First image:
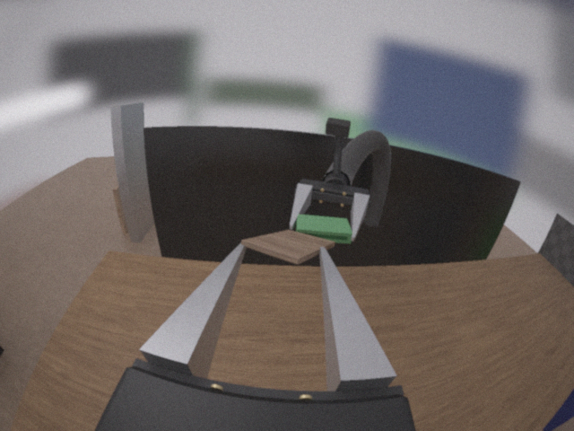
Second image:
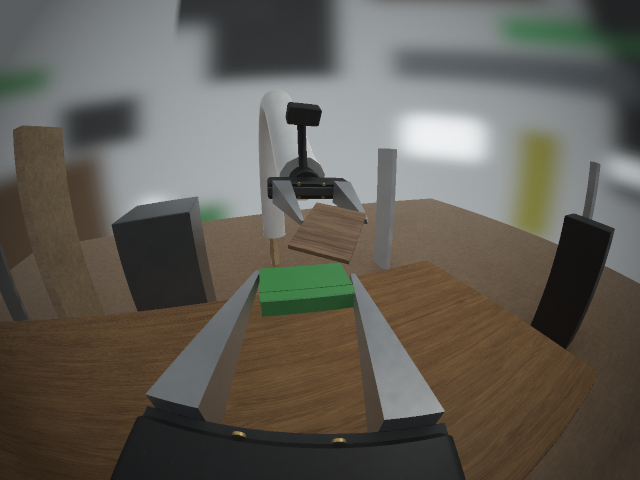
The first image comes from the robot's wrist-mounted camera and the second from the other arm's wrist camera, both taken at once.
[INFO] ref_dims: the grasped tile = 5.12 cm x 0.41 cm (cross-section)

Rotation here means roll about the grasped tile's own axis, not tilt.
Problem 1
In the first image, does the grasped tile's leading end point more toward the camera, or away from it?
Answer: away
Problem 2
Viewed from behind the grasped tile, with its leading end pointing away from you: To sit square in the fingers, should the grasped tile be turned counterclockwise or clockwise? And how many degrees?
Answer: counterclockwise, 5°
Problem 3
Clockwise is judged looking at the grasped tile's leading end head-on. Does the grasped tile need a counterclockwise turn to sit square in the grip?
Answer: no
